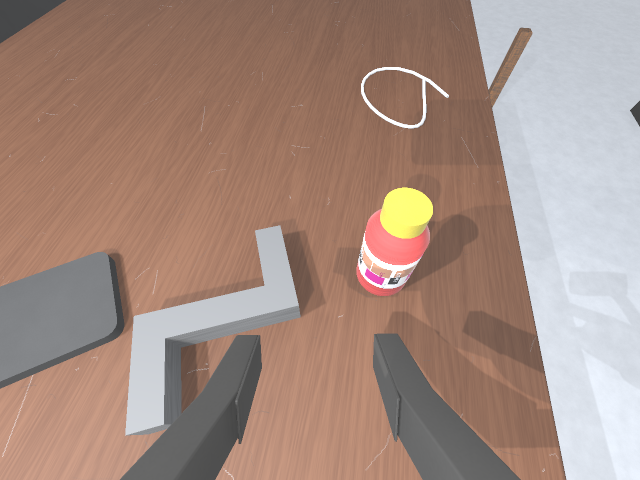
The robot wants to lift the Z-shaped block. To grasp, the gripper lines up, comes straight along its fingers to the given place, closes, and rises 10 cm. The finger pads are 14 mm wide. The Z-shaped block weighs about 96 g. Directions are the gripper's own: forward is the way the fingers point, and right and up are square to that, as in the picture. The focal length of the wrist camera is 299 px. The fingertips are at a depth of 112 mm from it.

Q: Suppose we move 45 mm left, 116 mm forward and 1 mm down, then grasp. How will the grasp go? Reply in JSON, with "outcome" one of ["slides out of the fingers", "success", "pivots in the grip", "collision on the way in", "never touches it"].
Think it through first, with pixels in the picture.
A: Open fingertips: [229, 263] and [285, 262]
Their height above the table: 21 mm
Way in: a finger hits the Z-shaped block at [292, 276].
Answer: {"outcome": "collision on the way in"}
